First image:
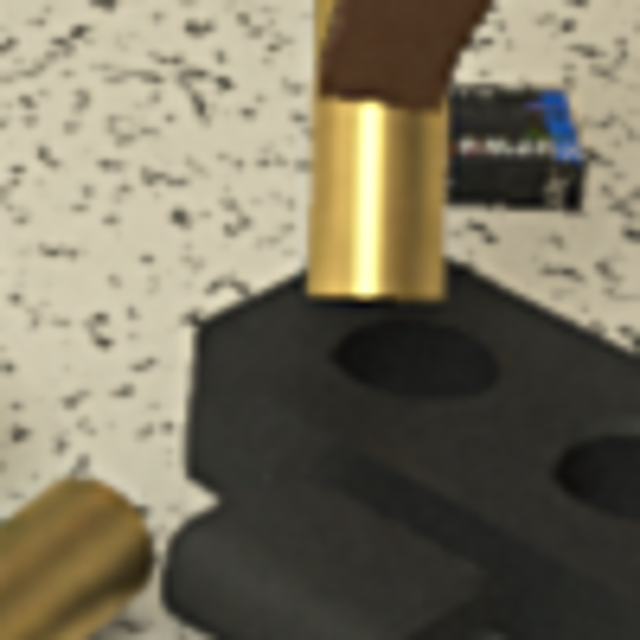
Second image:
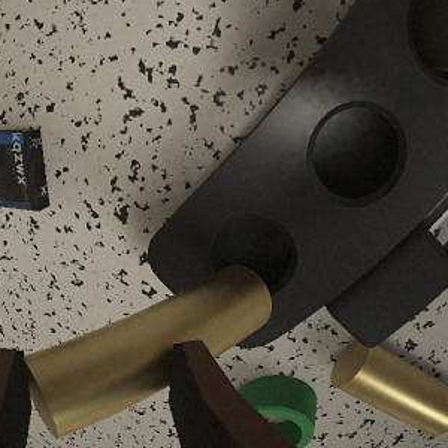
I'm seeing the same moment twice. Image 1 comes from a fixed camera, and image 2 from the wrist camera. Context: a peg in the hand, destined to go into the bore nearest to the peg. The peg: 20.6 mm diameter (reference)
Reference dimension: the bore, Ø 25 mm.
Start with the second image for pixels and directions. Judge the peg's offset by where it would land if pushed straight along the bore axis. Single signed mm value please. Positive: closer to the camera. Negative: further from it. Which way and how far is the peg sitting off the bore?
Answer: -7.5

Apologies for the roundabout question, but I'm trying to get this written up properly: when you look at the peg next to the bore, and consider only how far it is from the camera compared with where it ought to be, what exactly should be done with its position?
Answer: Move it closer to the camera

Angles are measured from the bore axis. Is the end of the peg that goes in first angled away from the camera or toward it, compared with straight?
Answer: toward

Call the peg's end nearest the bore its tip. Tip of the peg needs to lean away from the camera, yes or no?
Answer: Yes

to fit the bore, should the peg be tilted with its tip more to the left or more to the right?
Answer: left
